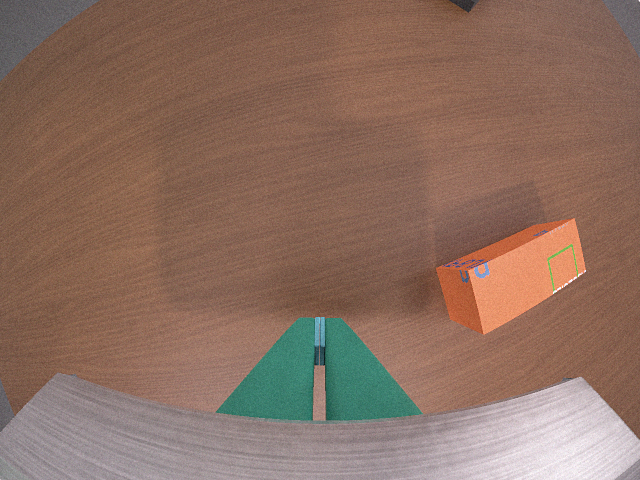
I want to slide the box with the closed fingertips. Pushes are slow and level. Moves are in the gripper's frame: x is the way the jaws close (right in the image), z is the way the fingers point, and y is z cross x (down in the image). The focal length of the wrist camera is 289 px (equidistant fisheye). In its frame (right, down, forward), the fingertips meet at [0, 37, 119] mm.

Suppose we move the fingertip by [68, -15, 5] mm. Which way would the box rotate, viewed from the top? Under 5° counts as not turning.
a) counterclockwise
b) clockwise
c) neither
c
